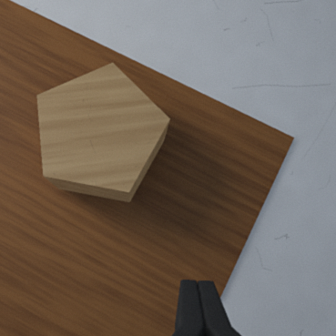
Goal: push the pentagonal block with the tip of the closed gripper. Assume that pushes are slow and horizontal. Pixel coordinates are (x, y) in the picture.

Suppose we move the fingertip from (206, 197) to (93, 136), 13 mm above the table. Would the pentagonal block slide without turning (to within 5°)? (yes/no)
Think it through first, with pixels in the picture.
In the picture, it goes mostly left.
The center of mass is at (101, 138).
The push's line passes through the center of mass.
Pushing left, through the center of mass, slides it with almost no turn.
Answer: yes
